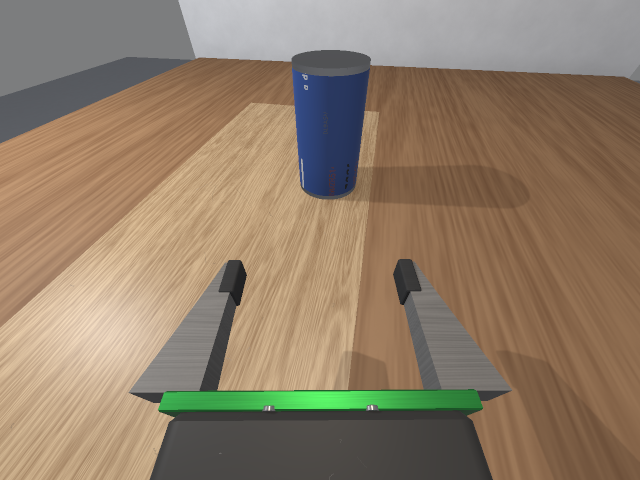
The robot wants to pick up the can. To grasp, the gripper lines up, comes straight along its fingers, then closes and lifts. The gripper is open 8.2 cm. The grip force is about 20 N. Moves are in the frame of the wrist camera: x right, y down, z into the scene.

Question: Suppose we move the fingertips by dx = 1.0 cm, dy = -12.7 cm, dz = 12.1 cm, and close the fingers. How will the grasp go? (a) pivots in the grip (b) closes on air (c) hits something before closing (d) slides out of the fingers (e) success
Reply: e
